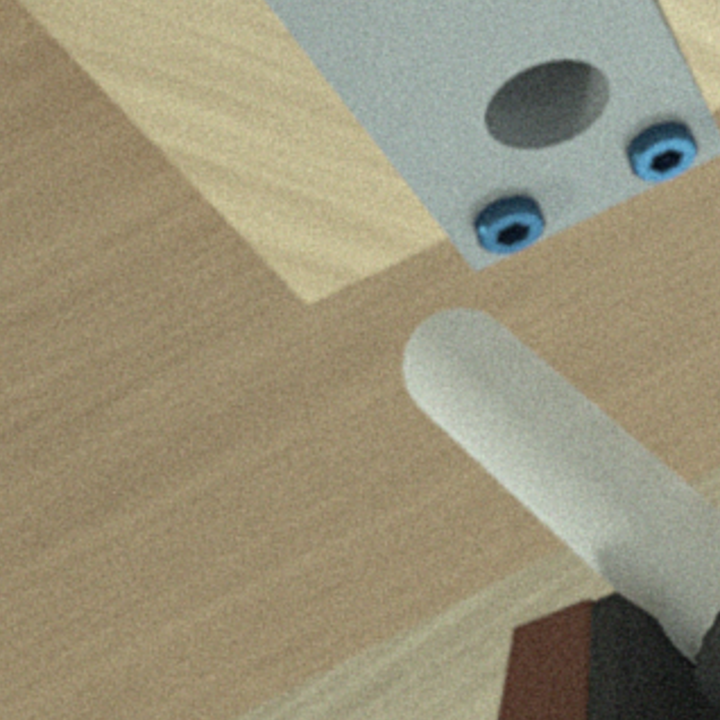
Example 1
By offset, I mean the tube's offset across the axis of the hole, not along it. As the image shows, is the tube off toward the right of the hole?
No

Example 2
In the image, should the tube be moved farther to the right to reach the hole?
Yes

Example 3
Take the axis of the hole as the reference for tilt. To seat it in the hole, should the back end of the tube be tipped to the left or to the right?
left

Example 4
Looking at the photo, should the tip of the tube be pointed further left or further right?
It should be pointed further right.

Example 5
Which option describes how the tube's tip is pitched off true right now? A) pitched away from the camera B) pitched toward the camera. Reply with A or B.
A

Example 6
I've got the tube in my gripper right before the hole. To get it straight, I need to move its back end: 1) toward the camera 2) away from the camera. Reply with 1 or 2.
2

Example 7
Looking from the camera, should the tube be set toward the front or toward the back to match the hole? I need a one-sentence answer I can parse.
It should be set toward the back.

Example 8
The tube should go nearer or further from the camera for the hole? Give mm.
Further, 5.5 mm.

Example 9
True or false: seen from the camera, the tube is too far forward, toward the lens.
True
